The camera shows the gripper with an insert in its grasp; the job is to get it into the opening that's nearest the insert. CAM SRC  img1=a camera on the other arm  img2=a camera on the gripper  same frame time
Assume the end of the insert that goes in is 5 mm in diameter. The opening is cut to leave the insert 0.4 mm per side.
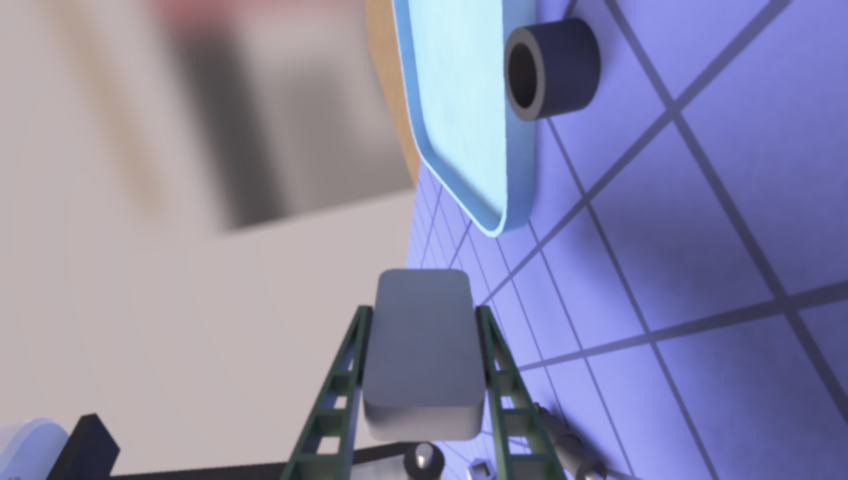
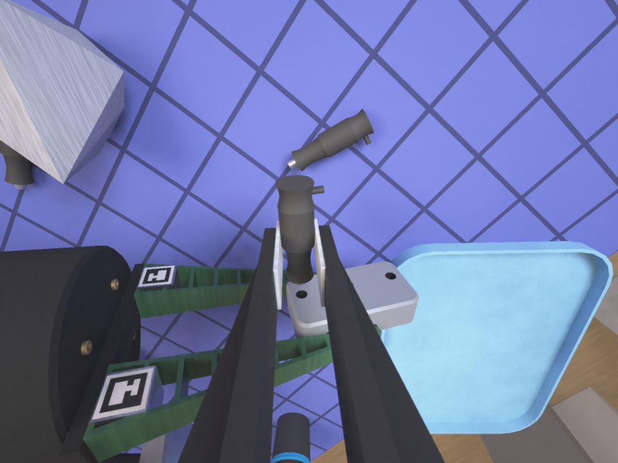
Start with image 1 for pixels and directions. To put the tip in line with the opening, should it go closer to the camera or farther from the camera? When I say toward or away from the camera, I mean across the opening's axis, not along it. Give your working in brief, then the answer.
Image 1: tip at (424, 450), opening at (434, 424)
Image 2: tip at (300, 282), opening at (301, 294)
Let g be the gap along the axis, d the offset away from image 1's camera, and s the offset to the right in image 1
s ≈ -3.0 mm
In image 1 it looks 7.5 mm out along the axis: 0.59 g - 0.8 d - 0.01 s = 7.5
In image 2 it looks 5.6 mm out along the axis: 0.71 g + 0.16 d + 0.69 s = 5.6
Solving: g = 11.1 mm, d = -1.2 mm
So: farther

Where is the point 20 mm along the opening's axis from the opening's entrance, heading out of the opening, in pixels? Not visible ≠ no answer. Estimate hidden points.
(434, 464)

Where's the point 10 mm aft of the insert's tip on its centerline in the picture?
(424, 470)

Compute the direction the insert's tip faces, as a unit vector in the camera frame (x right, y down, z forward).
[0.01, -0.86, -0.50]

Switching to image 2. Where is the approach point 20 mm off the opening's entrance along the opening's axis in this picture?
(300, 263)

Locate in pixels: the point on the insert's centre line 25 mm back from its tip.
(297, 239)

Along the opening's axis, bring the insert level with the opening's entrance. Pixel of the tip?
(301, 298)

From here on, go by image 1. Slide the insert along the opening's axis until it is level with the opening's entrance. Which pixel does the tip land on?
(424, 427)
